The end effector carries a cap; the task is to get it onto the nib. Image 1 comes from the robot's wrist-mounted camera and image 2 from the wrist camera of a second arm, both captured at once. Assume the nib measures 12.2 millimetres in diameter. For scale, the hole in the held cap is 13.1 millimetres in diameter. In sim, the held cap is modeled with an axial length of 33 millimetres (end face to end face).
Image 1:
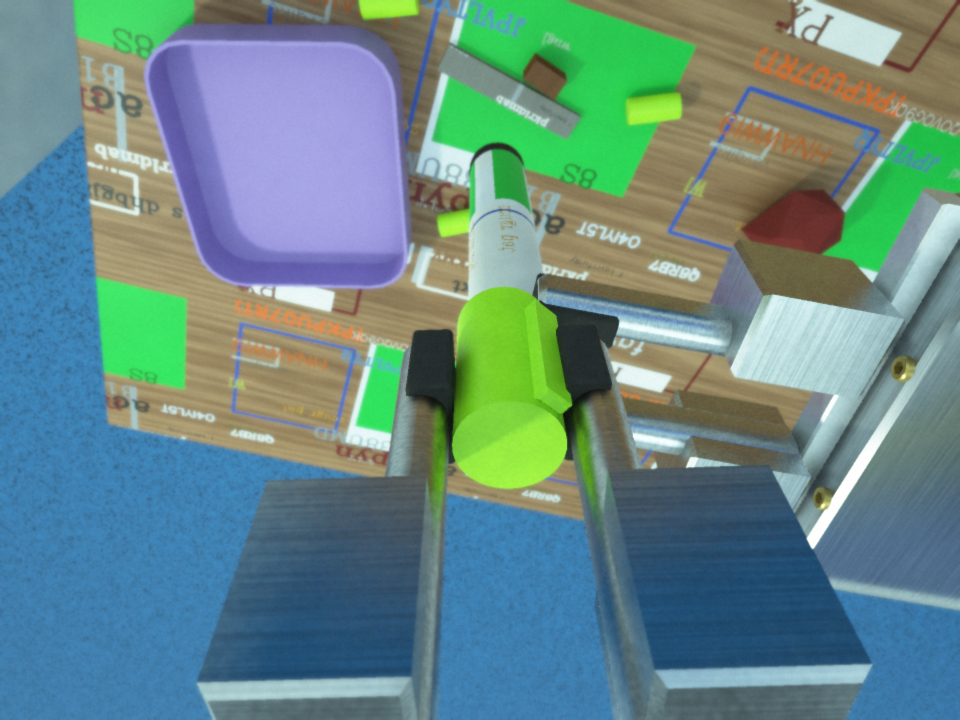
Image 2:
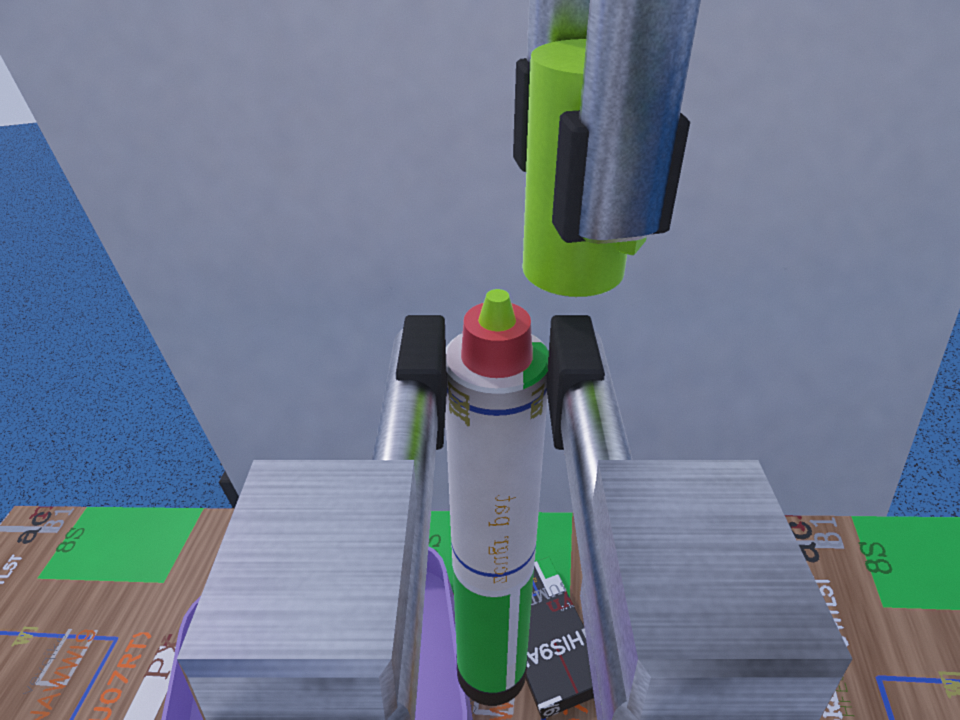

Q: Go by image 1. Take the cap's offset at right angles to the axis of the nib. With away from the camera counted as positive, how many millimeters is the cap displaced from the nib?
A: -13 mm
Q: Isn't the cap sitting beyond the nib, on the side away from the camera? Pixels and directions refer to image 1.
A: No
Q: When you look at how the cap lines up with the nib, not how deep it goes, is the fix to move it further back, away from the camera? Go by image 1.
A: Yes
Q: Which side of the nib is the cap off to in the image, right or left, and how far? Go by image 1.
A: Left, 1 mm
